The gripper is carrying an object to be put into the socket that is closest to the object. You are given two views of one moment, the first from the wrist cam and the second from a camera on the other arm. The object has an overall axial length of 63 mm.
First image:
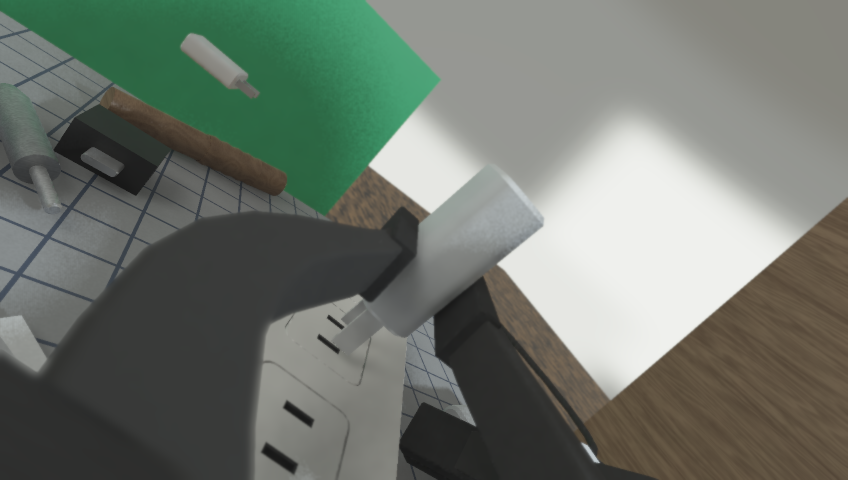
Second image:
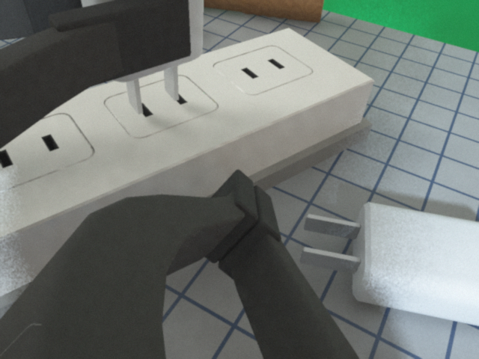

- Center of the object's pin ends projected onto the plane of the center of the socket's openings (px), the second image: (155, 110)
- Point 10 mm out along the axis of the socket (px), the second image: (158, 77)
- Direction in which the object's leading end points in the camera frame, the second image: [-0.09, 0.61, 0.79]
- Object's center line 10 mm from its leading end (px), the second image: (151, 76)
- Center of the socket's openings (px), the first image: (333, 333)

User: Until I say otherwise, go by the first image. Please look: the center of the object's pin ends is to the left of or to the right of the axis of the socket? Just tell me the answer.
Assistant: Right

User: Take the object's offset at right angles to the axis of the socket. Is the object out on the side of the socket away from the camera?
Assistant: No

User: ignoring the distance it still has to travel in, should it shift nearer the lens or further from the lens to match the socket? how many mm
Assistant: further from the lens, 3 mm
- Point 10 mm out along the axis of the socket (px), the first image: (354, 310)
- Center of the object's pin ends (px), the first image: (343, 336)
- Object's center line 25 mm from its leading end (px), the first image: (408, 281)
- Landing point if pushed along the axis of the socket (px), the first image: (336, 343)
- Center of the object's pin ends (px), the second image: (154, 102)
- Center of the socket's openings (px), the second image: (161, 103)

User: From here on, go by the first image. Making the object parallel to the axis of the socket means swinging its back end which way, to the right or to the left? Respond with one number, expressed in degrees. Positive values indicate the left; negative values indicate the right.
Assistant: +6.2
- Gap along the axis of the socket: 3 mm
